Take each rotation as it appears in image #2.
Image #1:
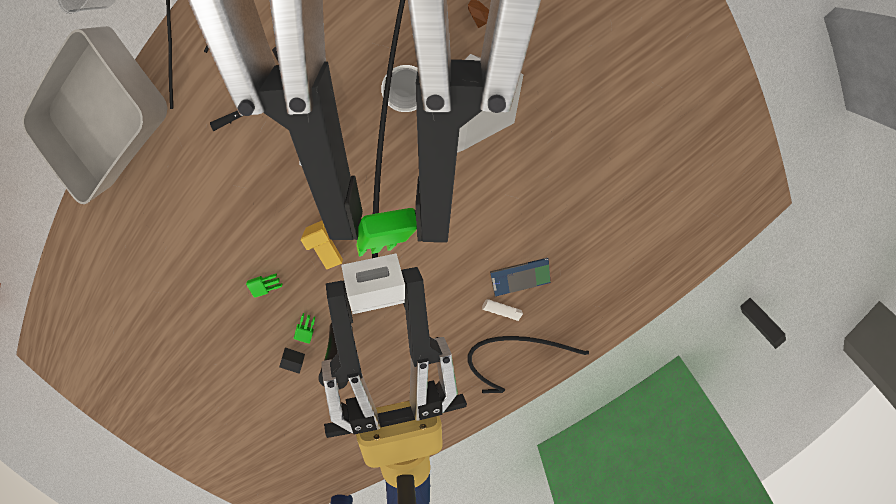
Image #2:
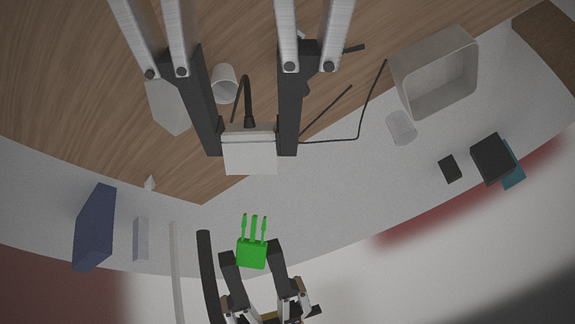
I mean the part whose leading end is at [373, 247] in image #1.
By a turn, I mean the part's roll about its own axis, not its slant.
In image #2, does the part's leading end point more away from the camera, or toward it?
toward
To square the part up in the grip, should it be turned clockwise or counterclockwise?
counterclockwise
